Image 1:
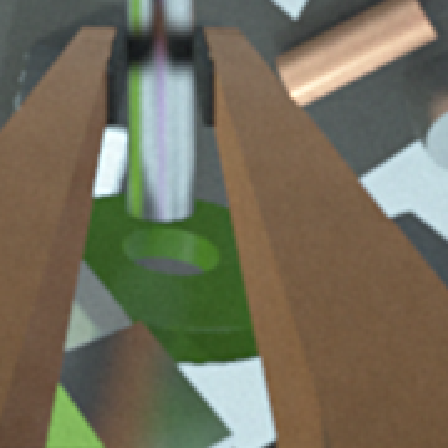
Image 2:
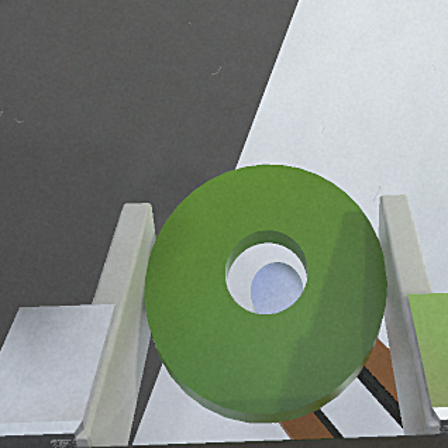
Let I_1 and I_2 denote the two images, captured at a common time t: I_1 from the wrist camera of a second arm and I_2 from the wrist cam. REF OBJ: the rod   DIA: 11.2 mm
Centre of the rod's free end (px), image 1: (160, 209)
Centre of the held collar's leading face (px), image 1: (170, 250)
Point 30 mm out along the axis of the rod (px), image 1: (161, 395)
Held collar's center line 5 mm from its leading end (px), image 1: (167, 279)
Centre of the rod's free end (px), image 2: (276, 290)
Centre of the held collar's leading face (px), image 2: (267, 282)
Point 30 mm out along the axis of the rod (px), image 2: (273, 240)
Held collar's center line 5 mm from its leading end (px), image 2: (266, 270)
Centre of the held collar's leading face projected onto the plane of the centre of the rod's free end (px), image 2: (268, 292)
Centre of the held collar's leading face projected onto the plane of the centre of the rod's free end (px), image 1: (170, 207)
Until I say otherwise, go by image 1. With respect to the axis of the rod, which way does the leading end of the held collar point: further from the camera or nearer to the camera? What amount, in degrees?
Nearer, 6°
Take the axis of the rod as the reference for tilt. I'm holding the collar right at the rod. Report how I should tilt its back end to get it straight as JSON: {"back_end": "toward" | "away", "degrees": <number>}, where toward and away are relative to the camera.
{"back_end": "toward", "degrees": 6}
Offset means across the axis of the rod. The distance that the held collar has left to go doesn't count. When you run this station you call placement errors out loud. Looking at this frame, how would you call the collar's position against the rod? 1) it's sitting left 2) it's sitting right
2
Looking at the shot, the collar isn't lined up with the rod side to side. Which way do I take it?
Left
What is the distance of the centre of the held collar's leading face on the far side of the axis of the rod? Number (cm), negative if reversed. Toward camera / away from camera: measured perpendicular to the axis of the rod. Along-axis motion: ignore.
0.10
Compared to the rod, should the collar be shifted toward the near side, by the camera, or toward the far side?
Toward the near side, 1.0 mm.
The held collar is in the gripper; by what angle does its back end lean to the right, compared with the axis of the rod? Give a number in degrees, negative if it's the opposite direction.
-7
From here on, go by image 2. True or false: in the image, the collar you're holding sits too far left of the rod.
True
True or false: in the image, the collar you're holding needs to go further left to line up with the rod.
False
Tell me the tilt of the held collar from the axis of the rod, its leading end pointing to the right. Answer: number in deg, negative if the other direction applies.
-1
